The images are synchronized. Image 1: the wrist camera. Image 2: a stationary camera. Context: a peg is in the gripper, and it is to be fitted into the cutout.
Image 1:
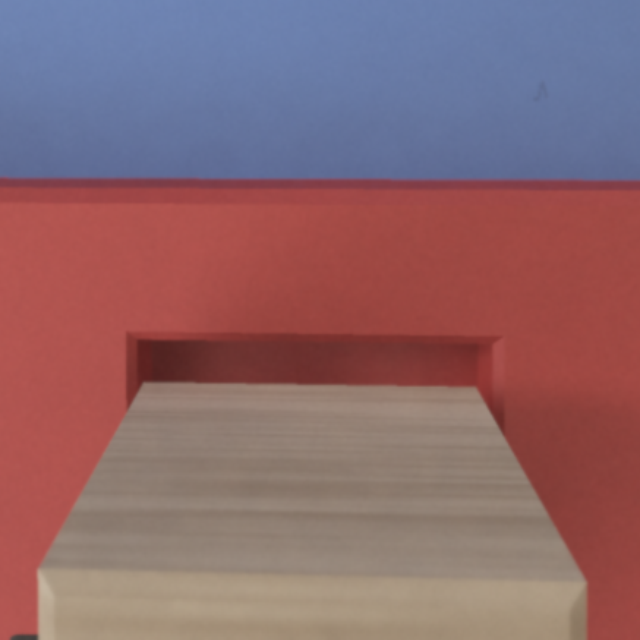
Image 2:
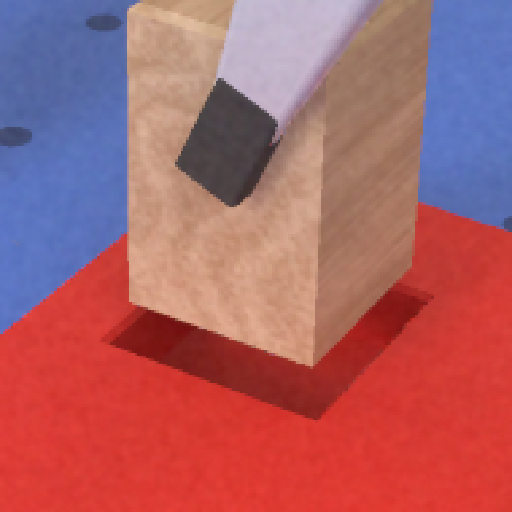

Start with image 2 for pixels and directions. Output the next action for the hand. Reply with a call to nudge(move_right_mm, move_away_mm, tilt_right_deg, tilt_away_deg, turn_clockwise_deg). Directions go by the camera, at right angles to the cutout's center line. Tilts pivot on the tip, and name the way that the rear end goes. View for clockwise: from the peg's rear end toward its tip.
nudge(-0.2, 0.6, 0, 0, 0)
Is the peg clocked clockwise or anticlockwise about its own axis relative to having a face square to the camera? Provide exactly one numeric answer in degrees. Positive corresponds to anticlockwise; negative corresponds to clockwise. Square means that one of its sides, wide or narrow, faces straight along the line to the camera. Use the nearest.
-29.4
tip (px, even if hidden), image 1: [308, 545]
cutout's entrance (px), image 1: [313, 521]
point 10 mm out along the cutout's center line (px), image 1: [312, 556]
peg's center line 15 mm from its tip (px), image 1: [308, 605]
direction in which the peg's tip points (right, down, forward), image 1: [0.07, -0.02, 1.00]
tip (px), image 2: [273, 289]
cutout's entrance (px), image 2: [271, 317]
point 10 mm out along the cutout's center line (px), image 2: [273, 265]
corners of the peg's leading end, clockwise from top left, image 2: [140, 306], [241, 218], [401, 273], [309, 367]
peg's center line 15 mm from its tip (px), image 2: [276, 208]
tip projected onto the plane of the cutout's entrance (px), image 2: [272, 319]
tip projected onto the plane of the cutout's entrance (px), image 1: [308, 525]
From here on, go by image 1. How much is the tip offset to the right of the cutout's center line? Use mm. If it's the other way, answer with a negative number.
0
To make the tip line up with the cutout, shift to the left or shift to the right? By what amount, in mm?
0 mm
